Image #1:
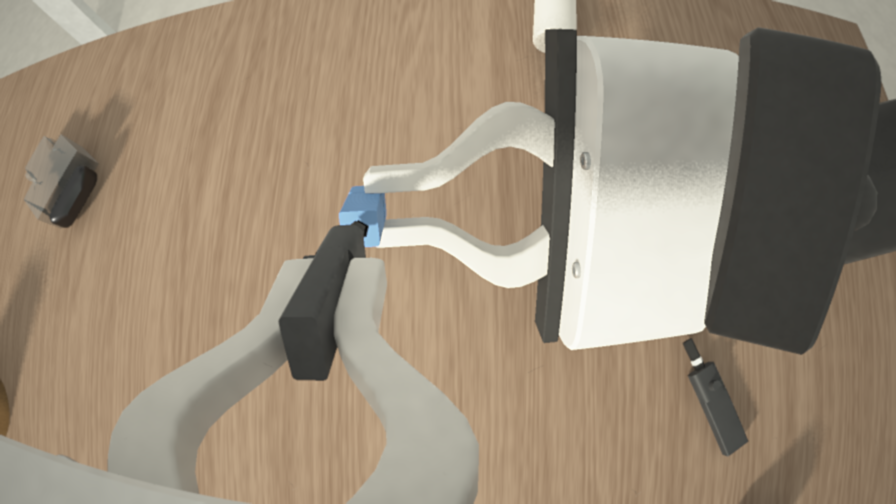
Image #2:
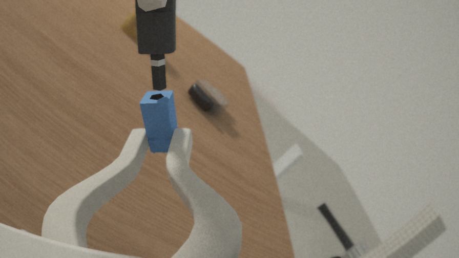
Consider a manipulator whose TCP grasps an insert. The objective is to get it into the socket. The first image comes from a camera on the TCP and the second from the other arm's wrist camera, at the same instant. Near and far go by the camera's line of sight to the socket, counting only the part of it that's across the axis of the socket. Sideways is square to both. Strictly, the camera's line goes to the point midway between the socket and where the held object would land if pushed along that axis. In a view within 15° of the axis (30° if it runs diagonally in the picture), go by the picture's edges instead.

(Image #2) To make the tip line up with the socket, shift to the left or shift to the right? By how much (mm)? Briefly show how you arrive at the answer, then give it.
Tip at (159, 88), socket at (156, 96)
Gap along the axis ≈ 3.4 mm
Pushed straight in, it lands at (160, 96)
Its miss has a component of 4.2 px to the right
Scale that way ≈ 2.62 px/mm
Offset = 4.2 / 2.62 = 1.6 mm
Answer: 1.6 mm left
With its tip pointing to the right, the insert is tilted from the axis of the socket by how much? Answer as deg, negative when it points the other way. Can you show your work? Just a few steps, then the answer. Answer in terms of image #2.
Tip at (159, 88)
20 mm back along its center line: (156, 35)
If it were straight, that would be at (152, 35)
The difference has a component of 3.6 px to the right
At about 2.92 px/mm, that's 3.6 / 2.92 = 1.2 mm
Its rear end leans asin(1.2 / 20) = 3° that way, so its tip points to the left
Answer: -3
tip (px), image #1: (356, 229)
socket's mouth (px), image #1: (359, 229)
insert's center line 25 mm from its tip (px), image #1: (338, 268)
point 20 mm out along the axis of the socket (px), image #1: (348, 263)
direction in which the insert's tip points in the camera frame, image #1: [-0.01, -0.39, 0.92]
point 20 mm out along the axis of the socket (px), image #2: (149, 45)
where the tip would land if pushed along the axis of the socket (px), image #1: (358, 224)
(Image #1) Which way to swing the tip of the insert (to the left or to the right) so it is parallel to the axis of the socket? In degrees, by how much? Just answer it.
2° left
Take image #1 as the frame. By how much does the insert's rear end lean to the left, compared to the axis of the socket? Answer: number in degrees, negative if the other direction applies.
2
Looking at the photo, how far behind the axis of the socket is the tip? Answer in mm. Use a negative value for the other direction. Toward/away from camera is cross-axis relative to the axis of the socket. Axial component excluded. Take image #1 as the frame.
-1.4
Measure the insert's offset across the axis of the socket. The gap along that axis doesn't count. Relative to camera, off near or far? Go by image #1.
Near
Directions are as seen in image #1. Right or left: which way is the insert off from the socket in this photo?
It's off to the left.
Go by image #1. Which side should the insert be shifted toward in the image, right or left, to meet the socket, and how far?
Right, 0.8 mm
